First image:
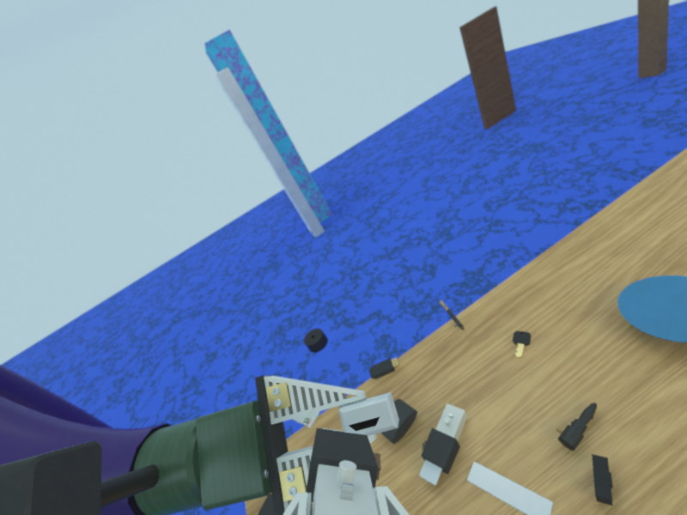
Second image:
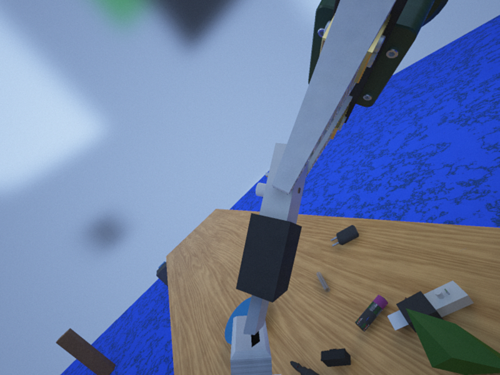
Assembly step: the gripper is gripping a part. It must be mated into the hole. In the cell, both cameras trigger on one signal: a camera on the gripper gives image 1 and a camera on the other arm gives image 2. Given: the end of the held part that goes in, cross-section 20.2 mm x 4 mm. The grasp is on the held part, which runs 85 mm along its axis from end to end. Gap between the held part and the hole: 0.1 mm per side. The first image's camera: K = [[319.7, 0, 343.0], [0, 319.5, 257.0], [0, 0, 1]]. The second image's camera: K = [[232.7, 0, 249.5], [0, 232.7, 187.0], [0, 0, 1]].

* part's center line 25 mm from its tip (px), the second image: x=267, y=272

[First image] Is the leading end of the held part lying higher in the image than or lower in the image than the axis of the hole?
lower

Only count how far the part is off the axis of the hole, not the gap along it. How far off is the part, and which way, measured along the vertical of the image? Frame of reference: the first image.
3.7 mm toward the bottom
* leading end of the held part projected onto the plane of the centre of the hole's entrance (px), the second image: x=256, y=353

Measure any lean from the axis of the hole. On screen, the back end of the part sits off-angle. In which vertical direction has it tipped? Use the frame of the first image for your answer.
Down

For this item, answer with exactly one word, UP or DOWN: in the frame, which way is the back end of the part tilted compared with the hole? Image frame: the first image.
DOWN
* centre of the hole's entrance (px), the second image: x=255, y=333
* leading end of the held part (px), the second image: x=255, y=328
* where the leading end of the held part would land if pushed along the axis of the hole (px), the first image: x=342, y=430

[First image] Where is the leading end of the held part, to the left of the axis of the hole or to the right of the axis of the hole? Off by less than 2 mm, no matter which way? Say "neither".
left

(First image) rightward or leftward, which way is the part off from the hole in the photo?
leftward
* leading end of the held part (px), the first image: x=338, y=434
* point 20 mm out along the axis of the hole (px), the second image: x=253, y=294
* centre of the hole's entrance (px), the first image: x=364, y=424
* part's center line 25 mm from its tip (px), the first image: x=340, y=455

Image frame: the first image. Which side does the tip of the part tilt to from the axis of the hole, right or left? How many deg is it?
left, 12.2°

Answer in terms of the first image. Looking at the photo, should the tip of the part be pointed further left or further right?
It should be pointed further right.
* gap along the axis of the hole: 11.7 mm
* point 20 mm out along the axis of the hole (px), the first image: x=360, y=430

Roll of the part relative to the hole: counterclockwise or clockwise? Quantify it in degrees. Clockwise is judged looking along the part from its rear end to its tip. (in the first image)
clockwise, 24.5°

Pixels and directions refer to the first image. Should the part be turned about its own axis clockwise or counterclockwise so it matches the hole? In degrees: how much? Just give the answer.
counterclockwise, 24.5°
